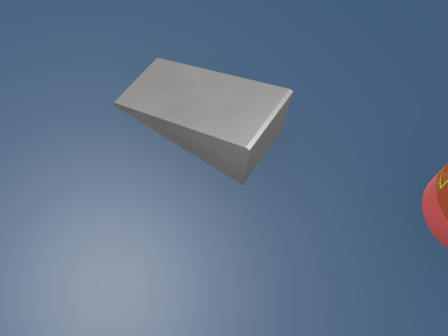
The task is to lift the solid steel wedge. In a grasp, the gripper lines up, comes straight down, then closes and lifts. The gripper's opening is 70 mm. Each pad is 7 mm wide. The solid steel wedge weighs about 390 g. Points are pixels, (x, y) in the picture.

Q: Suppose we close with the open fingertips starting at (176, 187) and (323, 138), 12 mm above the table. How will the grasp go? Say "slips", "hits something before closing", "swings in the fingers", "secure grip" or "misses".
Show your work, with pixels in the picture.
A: Way in: clear.
The fingers overlap it by 20 mm from their tips.
They meet a corner or a slope.
That's too steep for friction to hold.
Answer: slips
